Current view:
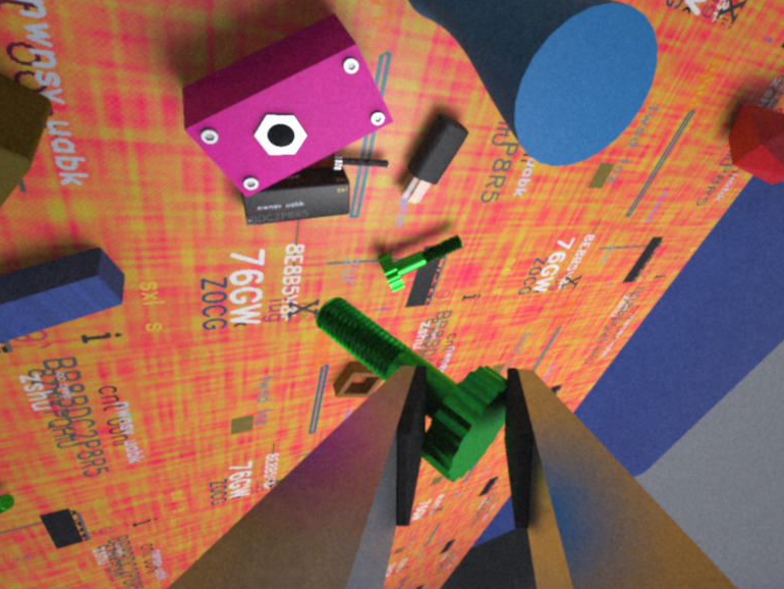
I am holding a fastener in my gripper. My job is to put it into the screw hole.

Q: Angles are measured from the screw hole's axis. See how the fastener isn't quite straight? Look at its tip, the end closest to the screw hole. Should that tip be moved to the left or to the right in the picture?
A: Right
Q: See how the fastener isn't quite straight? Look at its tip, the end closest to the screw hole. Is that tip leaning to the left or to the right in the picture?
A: Left
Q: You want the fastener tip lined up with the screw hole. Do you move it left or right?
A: right
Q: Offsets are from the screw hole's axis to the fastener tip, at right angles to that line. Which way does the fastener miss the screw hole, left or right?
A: left
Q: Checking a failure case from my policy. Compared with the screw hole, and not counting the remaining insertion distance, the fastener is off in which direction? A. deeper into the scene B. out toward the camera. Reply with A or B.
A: A
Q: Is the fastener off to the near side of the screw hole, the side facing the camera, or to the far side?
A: far
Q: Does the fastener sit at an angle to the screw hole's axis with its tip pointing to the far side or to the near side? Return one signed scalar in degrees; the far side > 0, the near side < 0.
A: 1
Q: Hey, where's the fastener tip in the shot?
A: x=330, y=312
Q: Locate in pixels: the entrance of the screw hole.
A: x=281, y=135
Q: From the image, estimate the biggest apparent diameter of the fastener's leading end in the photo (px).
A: 38
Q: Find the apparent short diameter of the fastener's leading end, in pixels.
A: 22
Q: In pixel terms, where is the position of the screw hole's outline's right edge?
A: x=294, y=132
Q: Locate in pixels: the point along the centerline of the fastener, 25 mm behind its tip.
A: x=397, y=364
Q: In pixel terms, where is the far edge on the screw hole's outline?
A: x=284, y=147
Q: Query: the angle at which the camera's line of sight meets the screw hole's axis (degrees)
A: 29
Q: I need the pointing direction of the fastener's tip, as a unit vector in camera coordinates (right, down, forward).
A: [-0.78, -0.45, 0.44]
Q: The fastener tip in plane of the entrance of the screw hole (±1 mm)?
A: no
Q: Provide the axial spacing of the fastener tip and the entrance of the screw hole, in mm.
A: 90
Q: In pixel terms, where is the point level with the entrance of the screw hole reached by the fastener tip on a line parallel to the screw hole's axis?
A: x=278, y=142
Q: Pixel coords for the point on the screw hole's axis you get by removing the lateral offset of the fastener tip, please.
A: x=334, y=304
